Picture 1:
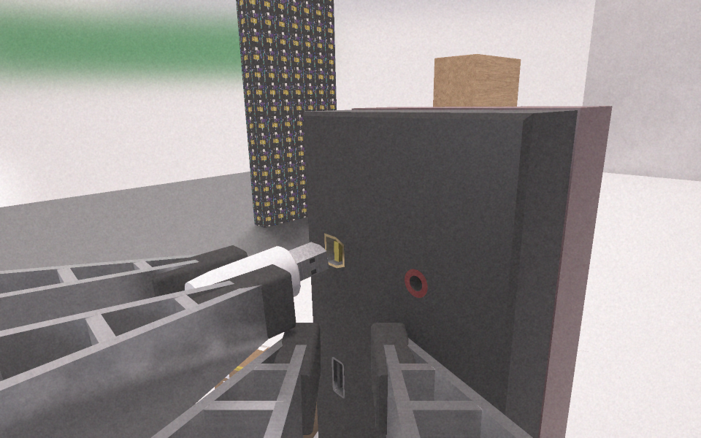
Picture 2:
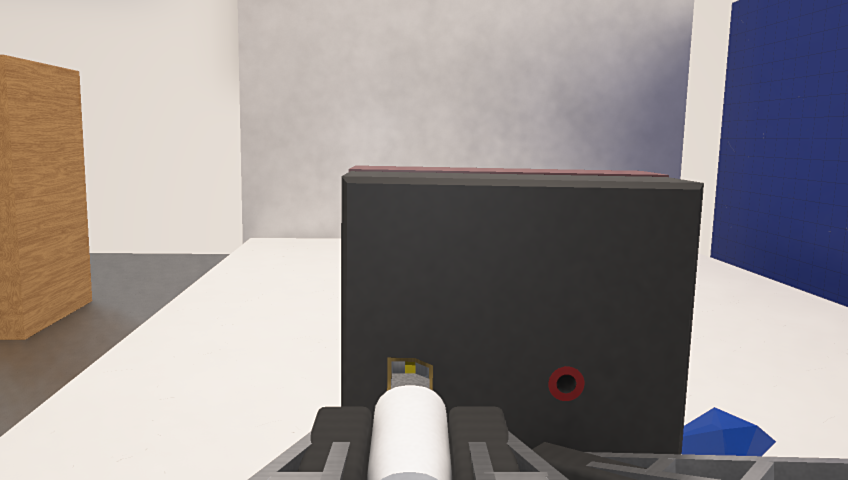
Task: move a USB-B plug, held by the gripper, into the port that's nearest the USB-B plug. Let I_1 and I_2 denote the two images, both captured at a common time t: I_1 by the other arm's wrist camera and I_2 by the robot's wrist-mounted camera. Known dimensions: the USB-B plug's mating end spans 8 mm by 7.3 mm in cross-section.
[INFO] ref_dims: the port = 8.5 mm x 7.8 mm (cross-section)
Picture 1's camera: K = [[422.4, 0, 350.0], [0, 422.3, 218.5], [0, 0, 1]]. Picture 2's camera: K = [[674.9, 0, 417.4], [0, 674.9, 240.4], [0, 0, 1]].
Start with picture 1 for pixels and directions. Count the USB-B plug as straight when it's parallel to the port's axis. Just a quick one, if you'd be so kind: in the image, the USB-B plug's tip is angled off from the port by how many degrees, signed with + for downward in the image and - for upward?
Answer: -5°
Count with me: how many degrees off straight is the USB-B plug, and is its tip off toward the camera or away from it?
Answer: 2 degrees, toward the camera.
